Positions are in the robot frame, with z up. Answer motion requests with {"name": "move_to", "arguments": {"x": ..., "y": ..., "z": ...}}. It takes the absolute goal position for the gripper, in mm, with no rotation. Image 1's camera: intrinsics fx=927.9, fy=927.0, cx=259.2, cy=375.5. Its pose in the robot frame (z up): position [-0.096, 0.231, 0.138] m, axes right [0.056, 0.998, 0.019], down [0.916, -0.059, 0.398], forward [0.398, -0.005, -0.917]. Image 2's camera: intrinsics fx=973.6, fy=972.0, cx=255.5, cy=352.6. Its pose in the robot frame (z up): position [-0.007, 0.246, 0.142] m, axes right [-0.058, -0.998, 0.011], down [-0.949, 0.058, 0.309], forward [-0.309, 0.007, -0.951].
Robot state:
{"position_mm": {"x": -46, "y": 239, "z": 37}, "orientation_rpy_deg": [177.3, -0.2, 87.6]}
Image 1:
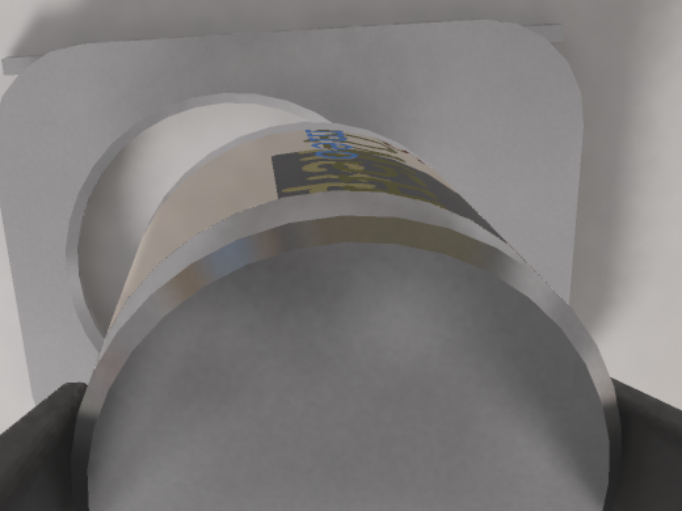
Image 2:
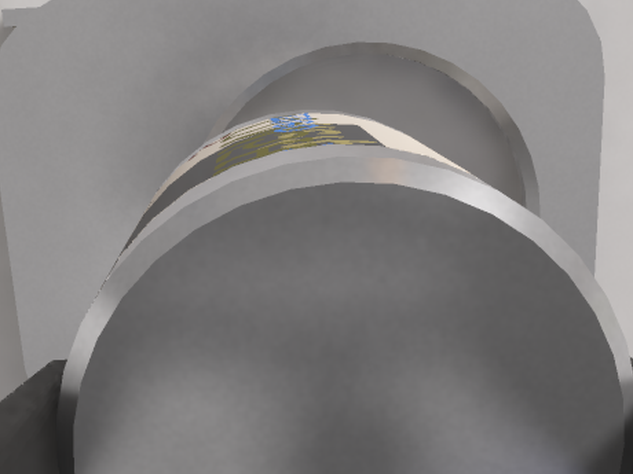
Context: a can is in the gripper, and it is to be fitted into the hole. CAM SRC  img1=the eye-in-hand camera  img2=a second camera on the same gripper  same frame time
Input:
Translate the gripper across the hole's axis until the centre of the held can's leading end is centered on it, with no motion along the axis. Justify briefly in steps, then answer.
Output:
Now at {"x": -46, "y": 239, "z": 37}
Move by {"x": 4, "y": -12, "z": 0}
x: -46 + 4 = -42
y: 239 - 12 = 227
z: 37 + 0 = 37
So: {"name": "move_to", "arguments": {"x": -42, "y": 227, "z": 37}}
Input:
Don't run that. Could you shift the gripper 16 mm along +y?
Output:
{"name": "move_to", "arguments": {"x": -46, "y": 255, "z": 37}}
